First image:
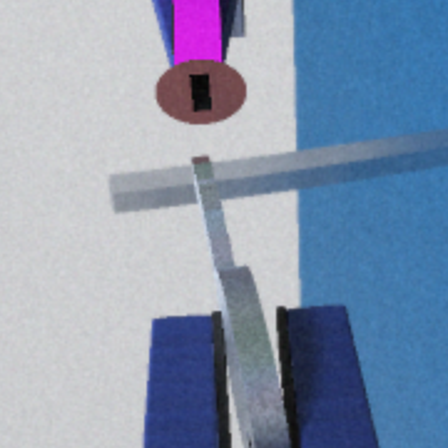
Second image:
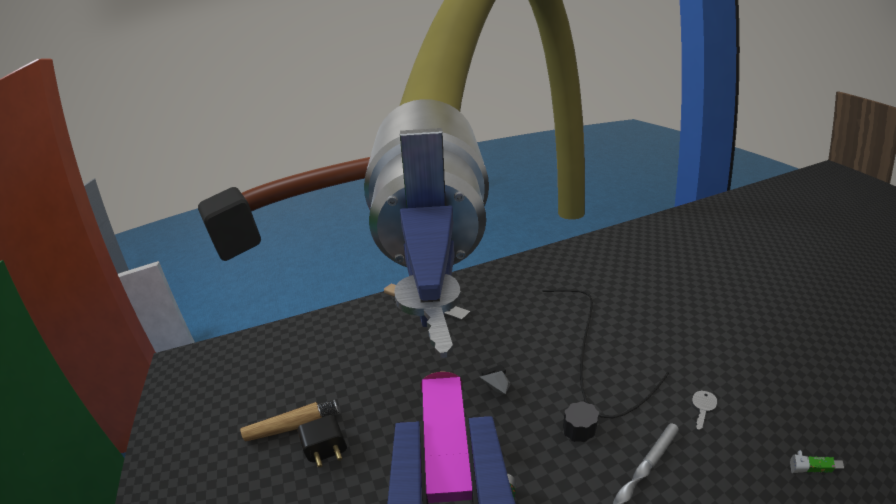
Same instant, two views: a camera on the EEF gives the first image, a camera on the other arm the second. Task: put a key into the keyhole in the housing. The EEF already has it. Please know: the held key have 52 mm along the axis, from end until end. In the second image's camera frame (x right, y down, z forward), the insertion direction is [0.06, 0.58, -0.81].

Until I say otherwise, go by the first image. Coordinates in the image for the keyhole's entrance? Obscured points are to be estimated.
[201, 92]

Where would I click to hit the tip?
[200, 162]

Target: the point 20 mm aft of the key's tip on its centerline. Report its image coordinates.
[224, 267]

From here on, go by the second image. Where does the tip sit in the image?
[443, 355]

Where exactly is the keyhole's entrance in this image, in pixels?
[441, 385]

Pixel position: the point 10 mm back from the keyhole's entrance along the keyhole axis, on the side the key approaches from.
[439, 361]

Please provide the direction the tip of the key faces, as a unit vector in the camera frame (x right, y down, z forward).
[0.17, 0.46, -0.87]

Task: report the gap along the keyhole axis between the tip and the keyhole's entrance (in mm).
12

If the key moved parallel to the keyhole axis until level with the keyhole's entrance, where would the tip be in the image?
[446, 383]

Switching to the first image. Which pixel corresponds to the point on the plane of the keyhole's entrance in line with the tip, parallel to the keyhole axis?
[197, 100]

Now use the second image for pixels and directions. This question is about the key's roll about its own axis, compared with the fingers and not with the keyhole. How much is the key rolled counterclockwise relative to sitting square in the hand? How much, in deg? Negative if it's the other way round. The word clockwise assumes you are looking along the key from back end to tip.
0

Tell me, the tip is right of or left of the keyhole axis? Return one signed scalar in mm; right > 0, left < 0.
+1

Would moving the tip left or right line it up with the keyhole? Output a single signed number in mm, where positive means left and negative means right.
+1

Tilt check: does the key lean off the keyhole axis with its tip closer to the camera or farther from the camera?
closer

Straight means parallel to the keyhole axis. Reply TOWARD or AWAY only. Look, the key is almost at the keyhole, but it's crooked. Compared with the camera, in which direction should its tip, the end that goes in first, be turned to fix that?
AWAY

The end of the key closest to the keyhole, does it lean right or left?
It leans right.

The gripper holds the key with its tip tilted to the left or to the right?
The tip is tilted to the right.
